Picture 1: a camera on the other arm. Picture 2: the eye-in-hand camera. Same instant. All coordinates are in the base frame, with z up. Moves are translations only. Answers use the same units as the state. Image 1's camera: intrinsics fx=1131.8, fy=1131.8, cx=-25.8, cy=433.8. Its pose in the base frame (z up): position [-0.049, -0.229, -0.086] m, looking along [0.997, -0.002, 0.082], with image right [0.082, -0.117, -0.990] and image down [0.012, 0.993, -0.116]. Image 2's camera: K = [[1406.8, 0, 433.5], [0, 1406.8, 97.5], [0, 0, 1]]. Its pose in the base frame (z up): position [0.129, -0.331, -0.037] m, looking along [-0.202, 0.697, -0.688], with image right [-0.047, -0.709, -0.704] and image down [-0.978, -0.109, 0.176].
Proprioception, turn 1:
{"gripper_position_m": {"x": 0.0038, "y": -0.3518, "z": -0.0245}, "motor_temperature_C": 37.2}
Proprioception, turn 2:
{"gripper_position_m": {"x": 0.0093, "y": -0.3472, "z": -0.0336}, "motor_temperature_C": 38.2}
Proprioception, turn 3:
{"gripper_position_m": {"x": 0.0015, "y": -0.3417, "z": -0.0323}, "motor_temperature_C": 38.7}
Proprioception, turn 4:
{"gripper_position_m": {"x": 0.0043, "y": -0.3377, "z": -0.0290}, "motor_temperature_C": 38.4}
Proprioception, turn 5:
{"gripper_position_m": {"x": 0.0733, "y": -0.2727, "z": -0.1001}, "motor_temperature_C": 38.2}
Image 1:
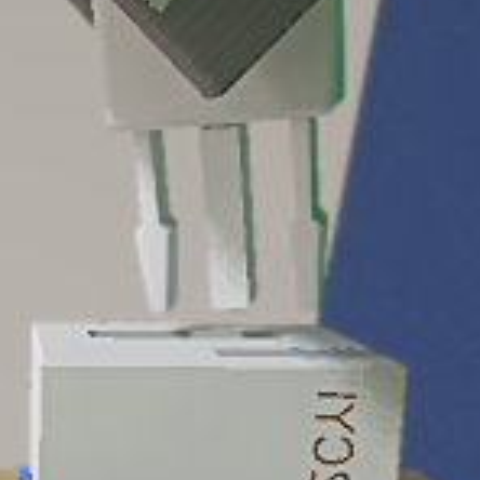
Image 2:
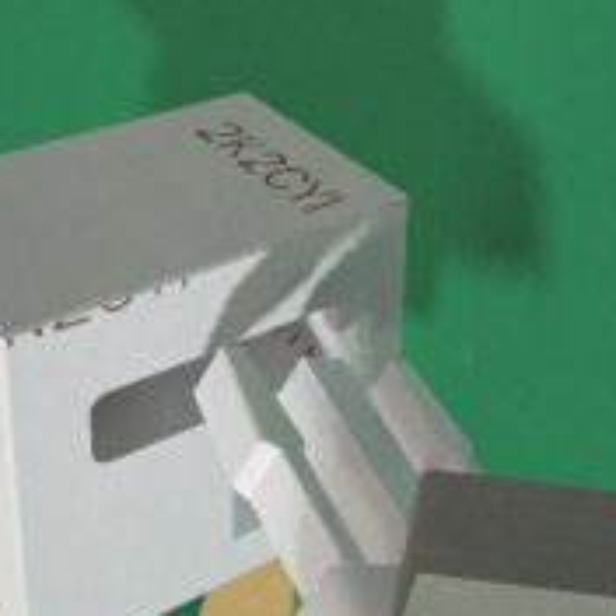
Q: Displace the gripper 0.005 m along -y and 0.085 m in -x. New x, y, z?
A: {"x": -0.0117, "y": -0.2777, "z": -0.1001}
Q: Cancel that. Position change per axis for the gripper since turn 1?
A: {"x": 0.0695, "y": 0.0791, "z": -0.0756}
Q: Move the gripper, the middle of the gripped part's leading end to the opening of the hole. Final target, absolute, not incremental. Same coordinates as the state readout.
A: {"x": 0.0736, "y": -0.2687, "z": -0.0947}
